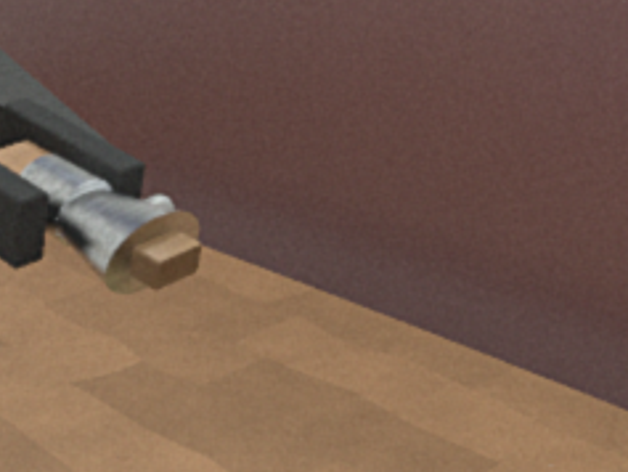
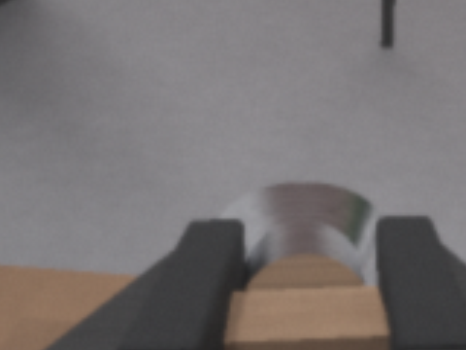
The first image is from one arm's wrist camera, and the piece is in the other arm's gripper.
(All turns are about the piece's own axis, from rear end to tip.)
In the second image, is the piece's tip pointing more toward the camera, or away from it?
Away
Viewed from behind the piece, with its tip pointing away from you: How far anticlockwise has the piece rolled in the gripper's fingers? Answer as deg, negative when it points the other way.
0
